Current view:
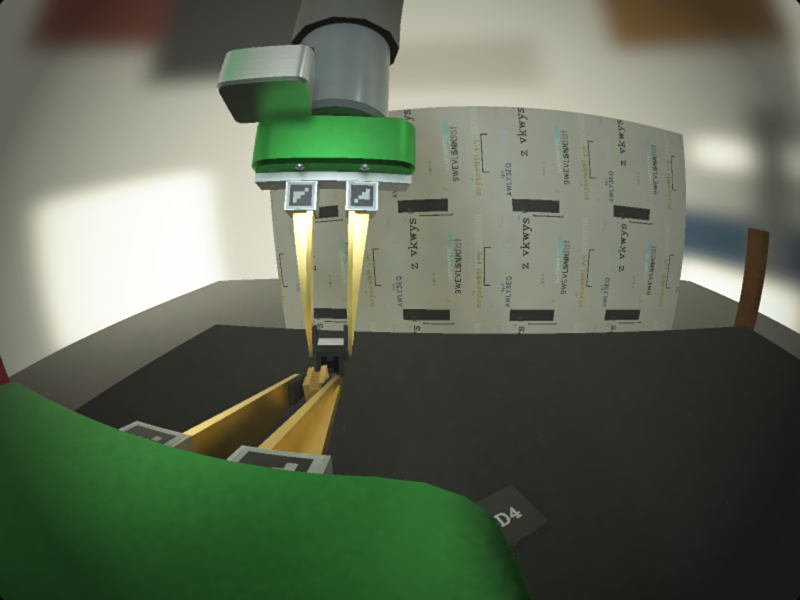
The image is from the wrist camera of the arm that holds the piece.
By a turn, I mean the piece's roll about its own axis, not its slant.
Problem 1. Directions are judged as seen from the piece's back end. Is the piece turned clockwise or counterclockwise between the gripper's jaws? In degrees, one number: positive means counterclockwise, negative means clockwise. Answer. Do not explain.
+7
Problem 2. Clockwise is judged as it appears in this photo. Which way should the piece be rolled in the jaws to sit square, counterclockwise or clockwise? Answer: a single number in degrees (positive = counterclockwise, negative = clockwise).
-7
